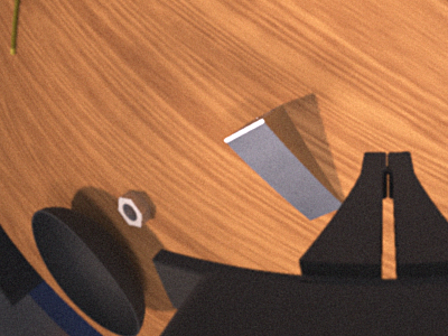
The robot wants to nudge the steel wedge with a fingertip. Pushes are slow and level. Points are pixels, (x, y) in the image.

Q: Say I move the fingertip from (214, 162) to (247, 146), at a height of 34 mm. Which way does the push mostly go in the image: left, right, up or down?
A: right

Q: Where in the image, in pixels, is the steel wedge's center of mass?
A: (281, 157)

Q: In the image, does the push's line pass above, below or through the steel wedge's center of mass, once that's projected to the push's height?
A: Above it

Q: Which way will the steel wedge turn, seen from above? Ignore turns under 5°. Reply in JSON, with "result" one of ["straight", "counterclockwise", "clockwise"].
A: {"result": "clockwise"}
